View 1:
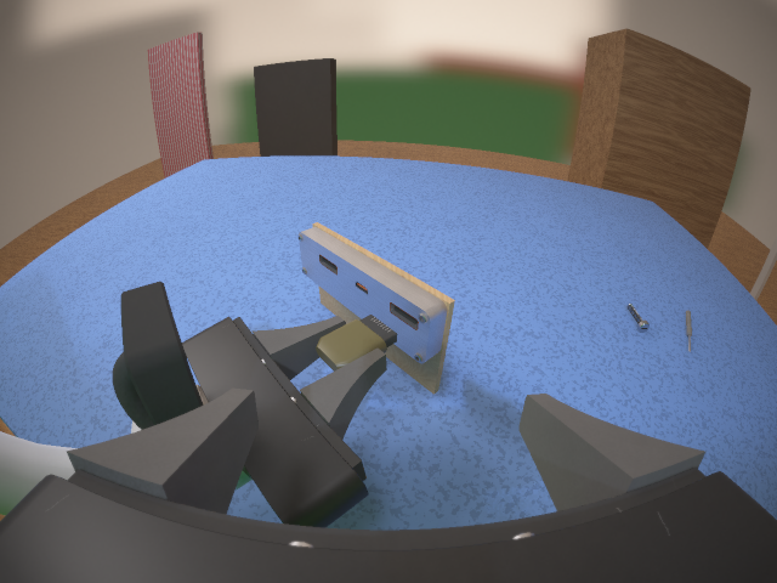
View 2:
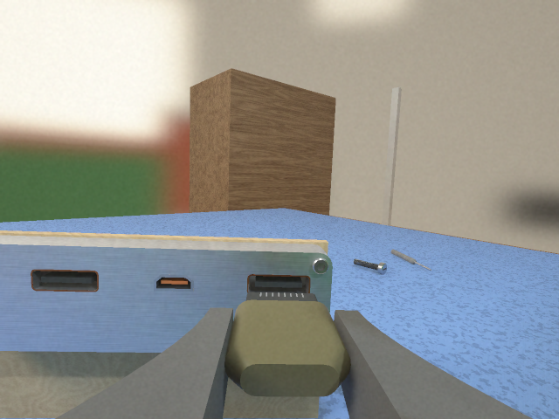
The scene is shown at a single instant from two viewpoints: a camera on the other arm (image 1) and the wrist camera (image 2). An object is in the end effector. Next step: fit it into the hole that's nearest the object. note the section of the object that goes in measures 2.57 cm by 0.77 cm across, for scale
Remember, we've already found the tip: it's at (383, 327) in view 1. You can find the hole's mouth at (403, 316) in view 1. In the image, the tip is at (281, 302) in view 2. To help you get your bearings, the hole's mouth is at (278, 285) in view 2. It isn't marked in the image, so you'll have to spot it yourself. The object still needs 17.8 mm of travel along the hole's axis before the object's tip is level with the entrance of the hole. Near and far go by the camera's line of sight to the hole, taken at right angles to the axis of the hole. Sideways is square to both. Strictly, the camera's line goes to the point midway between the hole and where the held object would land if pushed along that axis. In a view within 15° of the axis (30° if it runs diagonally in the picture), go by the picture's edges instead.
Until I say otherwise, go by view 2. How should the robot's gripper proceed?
It's lined up and straight, so guide it straight in.
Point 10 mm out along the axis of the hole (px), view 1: (392, 322)
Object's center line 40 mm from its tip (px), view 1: (332, 356)
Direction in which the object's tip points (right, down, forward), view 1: [0.74, -0.38, 0.56]
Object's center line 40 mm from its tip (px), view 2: (288, 369)
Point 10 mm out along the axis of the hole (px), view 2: (279, 294)
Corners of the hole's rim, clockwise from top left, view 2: (248, 275), (309, 277), (308, 295), (248, 293)
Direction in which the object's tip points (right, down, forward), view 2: [-0.04, -0.12, 0.99]
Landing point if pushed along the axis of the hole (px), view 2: (278, 285)
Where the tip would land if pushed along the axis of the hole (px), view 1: (403, 316)

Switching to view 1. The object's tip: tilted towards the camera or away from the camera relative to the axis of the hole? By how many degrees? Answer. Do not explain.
0°
